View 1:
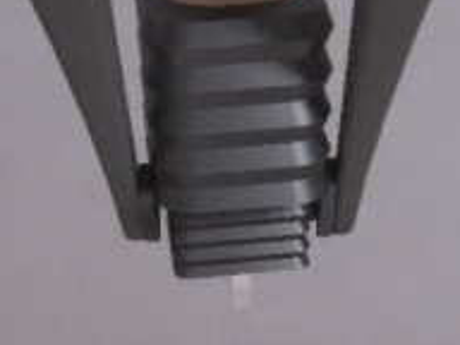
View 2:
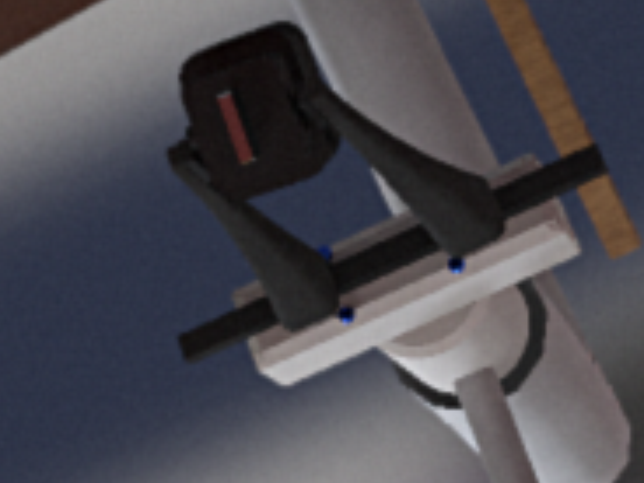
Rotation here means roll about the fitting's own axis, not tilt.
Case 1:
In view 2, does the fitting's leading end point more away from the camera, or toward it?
Toward

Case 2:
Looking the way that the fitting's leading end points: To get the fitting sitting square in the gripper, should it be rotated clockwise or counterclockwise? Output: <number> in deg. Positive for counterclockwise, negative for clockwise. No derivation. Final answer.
-7

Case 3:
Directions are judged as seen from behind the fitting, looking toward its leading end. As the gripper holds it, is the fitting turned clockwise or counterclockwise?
Counterclockwise
